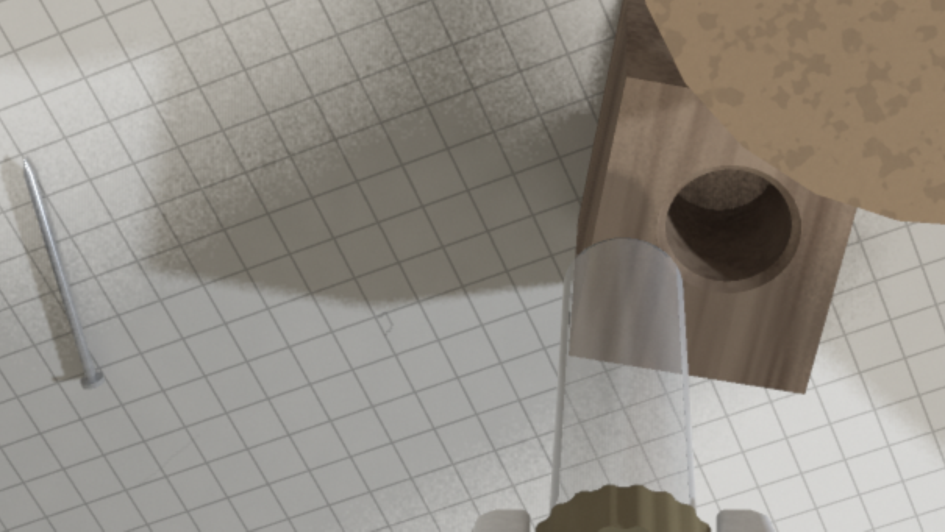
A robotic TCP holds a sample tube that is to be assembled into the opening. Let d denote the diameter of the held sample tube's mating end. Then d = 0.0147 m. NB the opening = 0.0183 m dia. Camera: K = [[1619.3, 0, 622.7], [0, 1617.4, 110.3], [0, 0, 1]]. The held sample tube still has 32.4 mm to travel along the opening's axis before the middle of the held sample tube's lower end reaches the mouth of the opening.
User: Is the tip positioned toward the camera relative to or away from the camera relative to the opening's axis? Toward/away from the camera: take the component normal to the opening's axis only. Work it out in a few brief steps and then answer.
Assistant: Tip at (623, 285), opening at (729, 230)
Gap along the axis ≈ 32.4 mm
Pushed straight in, it lands at (624, 171)
Its miss has a component of 64.8 px toward the camera
Scale that way ≈ 6.25 px/mm
Offset = 64.8 / 6.25 = 10.4 mm
Answer: Toward
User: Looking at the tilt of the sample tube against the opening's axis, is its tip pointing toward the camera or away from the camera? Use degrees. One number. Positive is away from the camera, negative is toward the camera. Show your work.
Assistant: If it were straight, the sample tube would be seen about 30° from end-on
It's seen about 32° from end-on
Its tail end leans 32 - 30 = 2° away from the camera, so its tip points toward the camera
Answer: -2
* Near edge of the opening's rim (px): (726, 173)
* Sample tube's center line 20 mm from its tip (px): (623, 380)
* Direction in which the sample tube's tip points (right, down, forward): [0.00, -0.44, 0.90]
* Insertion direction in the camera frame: [0.01, -0.40, 0.92]
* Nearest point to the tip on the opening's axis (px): (743, 350)
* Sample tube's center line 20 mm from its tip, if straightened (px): (622, 374)
